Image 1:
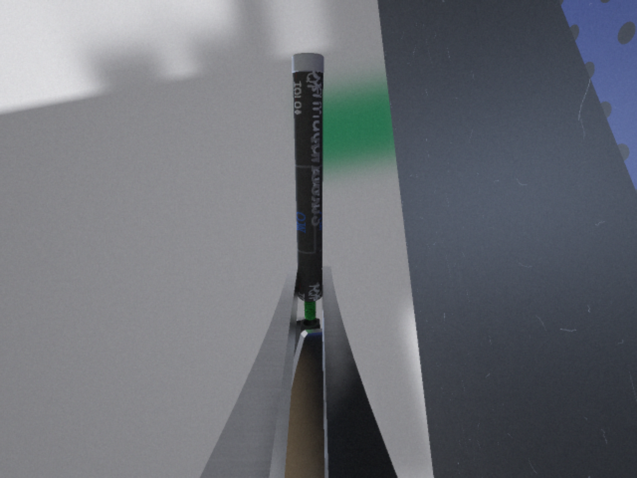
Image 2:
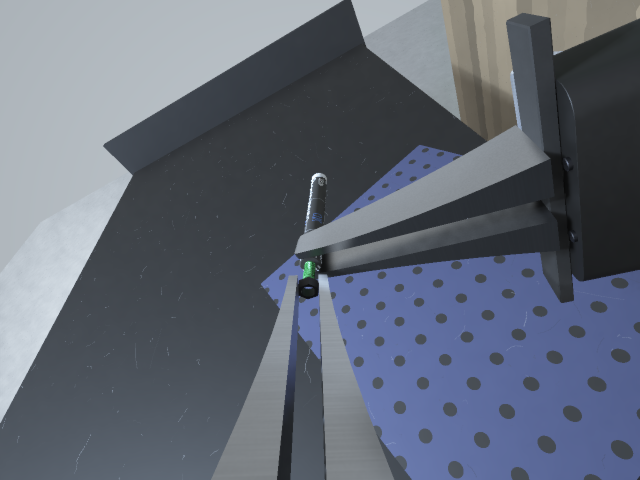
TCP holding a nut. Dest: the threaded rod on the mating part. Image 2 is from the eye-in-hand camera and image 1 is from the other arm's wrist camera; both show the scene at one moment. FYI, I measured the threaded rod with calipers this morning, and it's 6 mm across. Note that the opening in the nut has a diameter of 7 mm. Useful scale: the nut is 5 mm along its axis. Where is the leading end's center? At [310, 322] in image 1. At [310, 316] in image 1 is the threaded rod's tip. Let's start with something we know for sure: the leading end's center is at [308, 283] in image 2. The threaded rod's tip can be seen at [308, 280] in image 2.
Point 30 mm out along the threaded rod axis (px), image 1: [310, 365]
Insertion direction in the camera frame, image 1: [0.00, -0.94, -0.35]
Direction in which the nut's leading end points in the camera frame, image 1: [-0.10, -0.94, -0.32]
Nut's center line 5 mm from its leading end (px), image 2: [308, 291]
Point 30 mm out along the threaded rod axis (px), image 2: [303, 328]
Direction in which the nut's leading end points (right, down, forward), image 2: [-0.02, -0.64, 0.76]
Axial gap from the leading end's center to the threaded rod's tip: 2.9 mm
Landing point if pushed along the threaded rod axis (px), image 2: [308, 279]
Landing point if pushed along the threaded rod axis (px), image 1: [310, 317]

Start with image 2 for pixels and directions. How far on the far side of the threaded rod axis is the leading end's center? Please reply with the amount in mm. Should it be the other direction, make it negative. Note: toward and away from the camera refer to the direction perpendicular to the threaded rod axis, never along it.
-0.3
